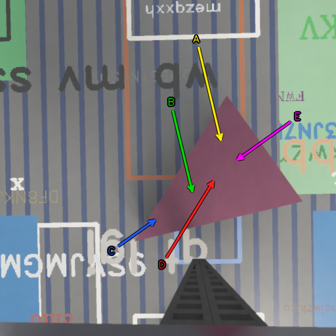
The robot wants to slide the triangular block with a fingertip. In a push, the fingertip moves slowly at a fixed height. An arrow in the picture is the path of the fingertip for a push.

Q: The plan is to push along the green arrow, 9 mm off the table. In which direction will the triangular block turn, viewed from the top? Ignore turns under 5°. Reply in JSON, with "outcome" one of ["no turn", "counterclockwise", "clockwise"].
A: {"outcome": "counterclockwise"}
